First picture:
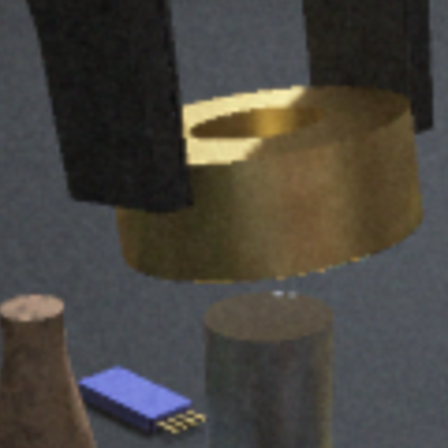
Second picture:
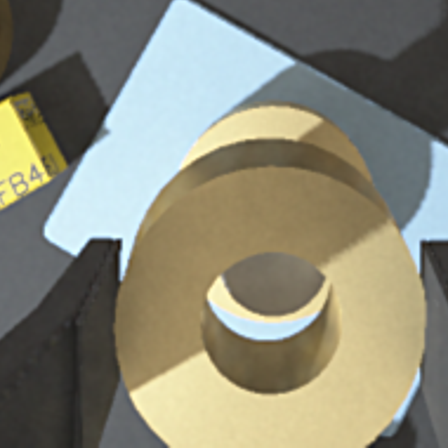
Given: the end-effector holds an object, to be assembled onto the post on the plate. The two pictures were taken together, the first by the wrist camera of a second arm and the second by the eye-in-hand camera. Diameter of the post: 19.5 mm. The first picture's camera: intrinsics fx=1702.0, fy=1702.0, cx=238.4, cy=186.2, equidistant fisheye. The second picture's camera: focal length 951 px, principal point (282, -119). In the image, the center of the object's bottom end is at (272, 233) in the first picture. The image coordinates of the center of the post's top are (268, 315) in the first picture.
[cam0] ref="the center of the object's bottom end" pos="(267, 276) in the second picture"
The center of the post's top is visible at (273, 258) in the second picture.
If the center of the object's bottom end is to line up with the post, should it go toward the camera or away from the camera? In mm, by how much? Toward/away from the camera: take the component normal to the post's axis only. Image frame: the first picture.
0 mm
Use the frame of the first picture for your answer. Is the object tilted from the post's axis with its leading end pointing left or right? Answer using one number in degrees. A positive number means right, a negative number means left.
+6.7
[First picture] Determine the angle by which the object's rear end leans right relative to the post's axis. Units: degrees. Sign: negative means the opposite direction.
-6.7
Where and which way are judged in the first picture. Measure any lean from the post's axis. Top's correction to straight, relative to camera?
3.6° toward the camera.
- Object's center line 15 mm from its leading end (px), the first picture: (258, 135)
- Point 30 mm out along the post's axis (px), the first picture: (264, 121)
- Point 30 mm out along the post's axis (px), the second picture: (273, 310)
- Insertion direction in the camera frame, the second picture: [-0.01, 0.14, 0.99]
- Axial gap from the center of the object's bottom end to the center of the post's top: 13 mm
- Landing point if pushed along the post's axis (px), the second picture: (268, 256)
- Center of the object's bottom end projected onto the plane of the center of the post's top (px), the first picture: (274, 314)
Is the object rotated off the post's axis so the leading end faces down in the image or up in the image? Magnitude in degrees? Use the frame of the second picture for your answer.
Up, 7.2°
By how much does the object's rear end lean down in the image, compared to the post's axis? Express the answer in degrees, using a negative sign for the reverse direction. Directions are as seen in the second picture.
+7.2
